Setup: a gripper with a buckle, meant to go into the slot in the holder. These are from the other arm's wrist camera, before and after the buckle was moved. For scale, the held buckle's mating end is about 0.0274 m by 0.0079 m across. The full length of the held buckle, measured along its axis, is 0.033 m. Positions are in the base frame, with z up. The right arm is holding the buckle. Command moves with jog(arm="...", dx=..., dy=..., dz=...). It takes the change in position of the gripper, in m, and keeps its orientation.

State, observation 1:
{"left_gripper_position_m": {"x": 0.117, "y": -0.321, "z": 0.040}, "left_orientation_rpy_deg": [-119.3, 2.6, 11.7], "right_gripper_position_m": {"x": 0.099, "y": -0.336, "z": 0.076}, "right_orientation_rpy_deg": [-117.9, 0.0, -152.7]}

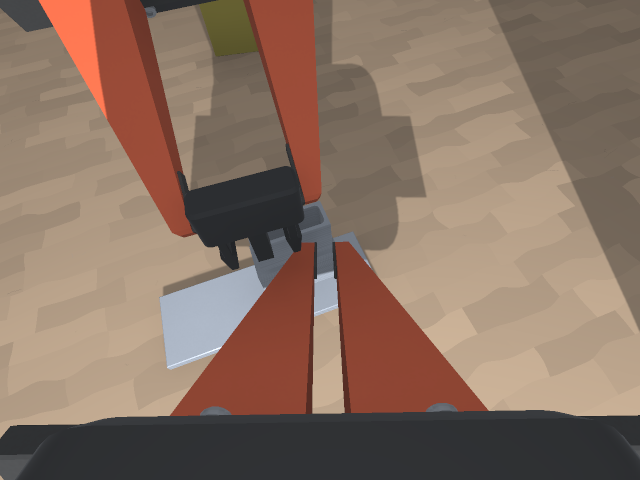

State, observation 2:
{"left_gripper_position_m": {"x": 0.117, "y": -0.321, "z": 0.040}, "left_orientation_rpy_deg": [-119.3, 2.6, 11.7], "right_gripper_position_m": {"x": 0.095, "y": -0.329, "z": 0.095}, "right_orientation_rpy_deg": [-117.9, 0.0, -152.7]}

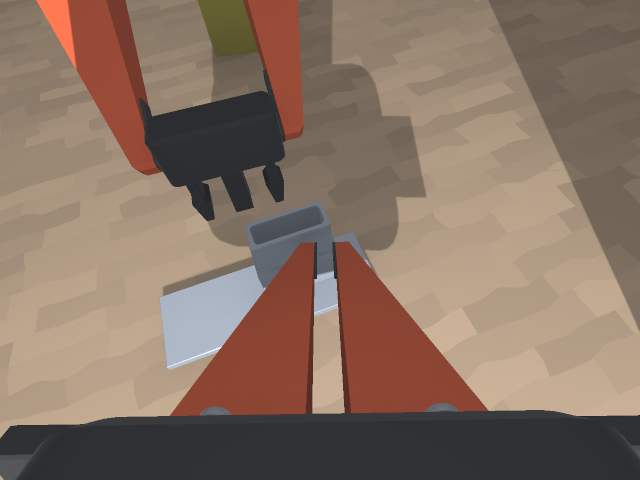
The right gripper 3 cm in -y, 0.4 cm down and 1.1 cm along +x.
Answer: jog(arm="right", dx=0.011, dy=-0.030, dz=-0.004)
